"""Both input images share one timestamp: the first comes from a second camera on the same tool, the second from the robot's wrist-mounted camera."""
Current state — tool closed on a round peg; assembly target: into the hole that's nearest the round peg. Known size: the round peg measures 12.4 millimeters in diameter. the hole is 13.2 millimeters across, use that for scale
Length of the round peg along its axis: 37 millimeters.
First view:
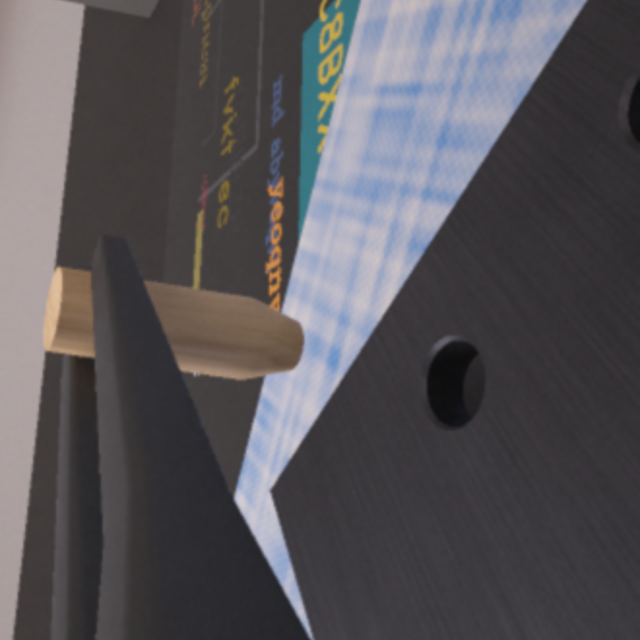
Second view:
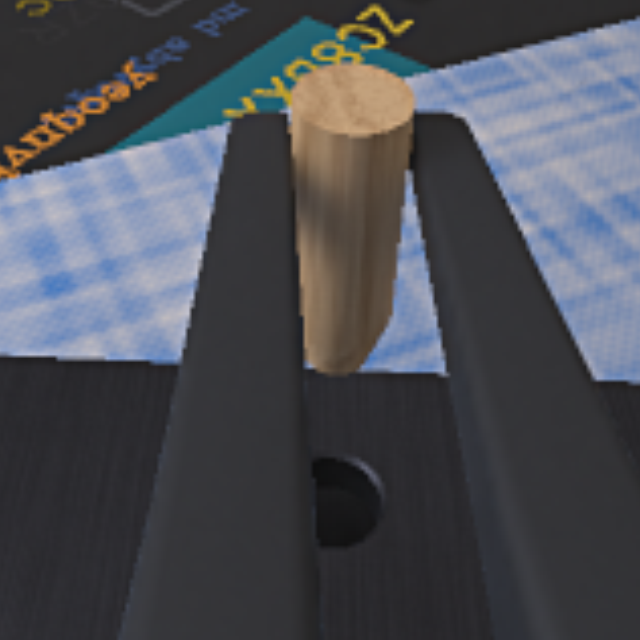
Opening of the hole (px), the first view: (450,382)
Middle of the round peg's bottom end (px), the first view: (291,345)
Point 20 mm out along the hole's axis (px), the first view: (327,363)
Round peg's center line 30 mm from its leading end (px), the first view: (100,316)
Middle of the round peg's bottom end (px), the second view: (335,349)
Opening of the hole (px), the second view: (330,498)
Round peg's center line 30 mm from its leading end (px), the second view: (349,154)
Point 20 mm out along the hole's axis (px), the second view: (338,397)
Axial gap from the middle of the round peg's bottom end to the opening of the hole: 24.4 mm
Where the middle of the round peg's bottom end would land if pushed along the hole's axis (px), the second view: (326,474)
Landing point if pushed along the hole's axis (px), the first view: (439,368)
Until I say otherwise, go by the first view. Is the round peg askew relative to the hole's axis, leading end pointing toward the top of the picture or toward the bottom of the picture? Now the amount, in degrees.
0°
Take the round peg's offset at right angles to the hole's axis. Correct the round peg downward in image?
Yes
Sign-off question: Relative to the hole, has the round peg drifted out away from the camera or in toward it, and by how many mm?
Out away from the camera, 3.0 mm
